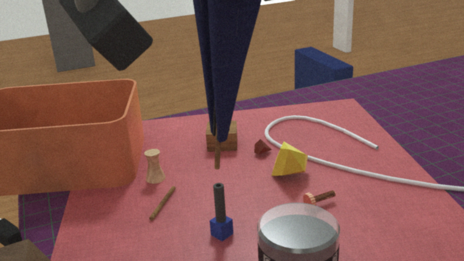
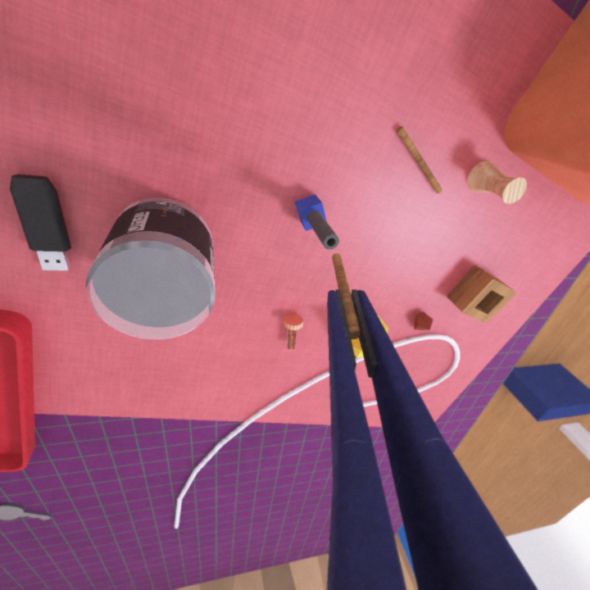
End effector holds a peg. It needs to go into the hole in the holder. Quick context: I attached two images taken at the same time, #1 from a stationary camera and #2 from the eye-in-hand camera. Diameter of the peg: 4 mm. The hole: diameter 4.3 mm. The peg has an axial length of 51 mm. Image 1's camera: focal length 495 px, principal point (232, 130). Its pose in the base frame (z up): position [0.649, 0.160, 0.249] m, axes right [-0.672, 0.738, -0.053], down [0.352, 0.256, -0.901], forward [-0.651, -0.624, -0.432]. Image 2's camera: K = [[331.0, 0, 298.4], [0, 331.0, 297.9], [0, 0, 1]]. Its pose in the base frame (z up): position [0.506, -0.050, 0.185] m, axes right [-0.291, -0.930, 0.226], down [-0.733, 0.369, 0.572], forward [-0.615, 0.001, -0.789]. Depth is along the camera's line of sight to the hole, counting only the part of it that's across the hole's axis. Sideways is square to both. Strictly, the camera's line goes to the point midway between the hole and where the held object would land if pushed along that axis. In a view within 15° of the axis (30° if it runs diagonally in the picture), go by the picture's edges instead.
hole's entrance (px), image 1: (218, 185)
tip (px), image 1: (217, 168)
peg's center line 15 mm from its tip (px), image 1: (217, 152)
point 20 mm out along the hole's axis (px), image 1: (216, 162)
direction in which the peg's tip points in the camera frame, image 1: [-0.06, 0.81, 0.58]
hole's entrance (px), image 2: (331, 242)
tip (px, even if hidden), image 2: (336, 256)
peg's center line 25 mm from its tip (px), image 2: (343, 289)
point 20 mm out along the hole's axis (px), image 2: (345, 262)
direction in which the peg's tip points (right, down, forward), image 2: [-0.02, -0.59, 0.81]
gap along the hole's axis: 17 mm
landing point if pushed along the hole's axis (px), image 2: (325, 239)
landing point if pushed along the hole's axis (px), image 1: (218, 187)
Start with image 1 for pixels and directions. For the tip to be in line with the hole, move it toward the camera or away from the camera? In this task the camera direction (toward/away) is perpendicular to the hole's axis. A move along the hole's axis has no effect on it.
away
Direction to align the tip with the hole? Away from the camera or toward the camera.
away
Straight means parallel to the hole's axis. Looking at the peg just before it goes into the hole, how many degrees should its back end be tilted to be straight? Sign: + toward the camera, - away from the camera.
-10°
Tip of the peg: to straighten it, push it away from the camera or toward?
Toward
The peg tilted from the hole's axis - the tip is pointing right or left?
left
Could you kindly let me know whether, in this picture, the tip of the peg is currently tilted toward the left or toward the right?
The tip is tilted toward the left.
